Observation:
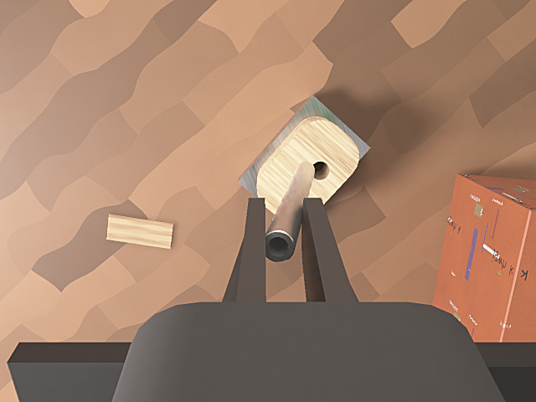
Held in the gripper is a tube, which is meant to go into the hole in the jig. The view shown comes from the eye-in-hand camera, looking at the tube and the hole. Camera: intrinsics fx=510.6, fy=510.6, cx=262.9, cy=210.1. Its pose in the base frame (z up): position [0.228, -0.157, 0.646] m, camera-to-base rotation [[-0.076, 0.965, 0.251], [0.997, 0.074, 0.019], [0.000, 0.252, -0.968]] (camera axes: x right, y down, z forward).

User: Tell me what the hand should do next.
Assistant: Swing the tube's back end 8° right, pivoting on its leading end. Move the tube 8.9 mm right and 4.3 mm down in the image. Then guide it straight in.
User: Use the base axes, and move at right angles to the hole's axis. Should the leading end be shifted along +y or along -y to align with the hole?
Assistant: +y
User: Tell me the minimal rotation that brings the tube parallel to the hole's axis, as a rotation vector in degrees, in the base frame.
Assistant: [-8, -1, 0]
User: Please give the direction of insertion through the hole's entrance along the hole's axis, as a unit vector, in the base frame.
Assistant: [0.00, 0.00, -1.00]
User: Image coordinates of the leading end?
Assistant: (305, 170)
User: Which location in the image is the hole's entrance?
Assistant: (320, 170)
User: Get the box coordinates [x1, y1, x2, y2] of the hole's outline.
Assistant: [310, 161, 329, 180]
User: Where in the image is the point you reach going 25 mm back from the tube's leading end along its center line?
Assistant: (301, 182)
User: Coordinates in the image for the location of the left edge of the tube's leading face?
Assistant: (296, 170)
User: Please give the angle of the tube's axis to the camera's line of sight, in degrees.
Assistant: 11
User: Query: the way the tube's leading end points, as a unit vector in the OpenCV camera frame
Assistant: [0.14, -0.25, 0.96]
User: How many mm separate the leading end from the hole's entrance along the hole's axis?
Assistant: Can't tell exactly when looking along the axis: probably 14 to 39 mm. A look from the side would settle it.
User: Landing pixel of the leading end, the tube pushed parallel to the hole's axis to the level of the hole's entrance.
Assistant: (301, 161)
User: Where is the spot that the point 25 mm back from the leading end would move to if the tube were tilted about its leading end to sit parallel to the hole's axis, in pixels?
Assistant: (310, 182)
